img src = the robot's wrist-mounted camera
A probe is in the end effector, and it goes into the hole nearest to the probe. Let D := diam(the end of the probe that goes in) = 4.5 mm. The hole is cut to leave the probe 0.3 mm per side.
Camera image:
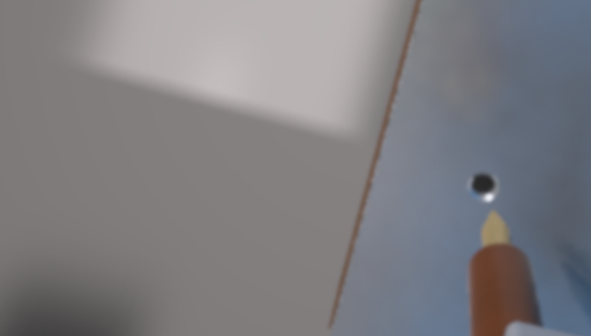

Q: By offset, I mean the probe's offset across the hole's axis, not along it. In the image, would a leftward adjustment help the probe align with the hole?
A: Yes

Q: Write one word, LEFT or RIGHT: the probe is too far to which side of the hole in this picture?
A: RIGHT

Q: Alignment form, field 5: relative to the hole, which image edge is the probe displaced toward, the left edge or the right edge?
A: Right edge

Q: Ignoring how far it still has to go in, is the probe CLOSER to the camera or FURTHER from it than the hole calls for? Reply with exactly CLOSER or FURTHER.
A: CLOSER

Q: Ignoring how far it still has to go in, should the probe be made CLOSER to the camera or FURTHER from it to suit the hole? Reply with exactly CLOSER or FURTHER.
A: FURTHER

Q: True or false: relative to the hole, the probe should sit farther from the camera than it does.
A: True
